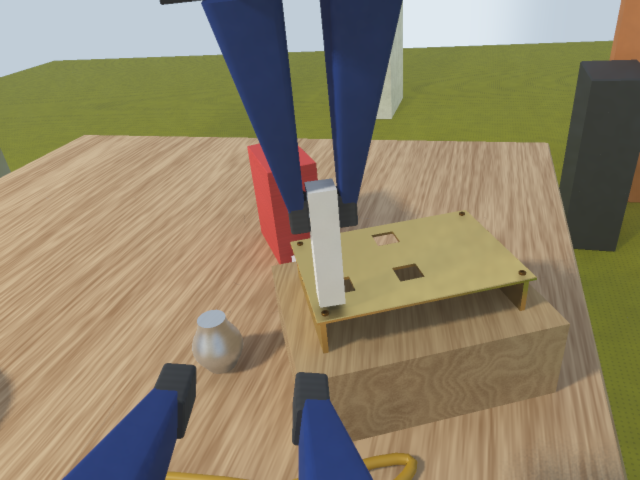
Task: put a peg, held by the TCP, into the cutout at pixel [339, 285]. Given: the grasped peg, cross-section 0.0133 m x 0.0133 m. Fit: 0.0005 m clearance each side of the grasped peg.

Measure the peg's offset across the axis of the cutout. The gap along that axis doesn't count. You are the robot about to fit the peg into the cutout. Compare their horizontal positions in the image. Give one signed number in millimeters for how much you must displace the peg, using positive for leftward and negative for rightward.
-5.4 mm
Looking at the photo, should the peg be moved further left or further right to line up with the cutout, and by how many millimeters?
Further right, 5.4 mm
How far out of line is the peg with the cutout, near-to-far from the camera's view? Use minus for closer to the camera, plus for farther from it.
-15.3 mm
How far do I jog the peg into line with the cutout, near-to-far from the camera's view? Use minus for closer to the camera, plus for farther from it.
+15.3 mm
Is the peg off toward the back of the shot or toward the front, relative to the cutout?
Toward the front
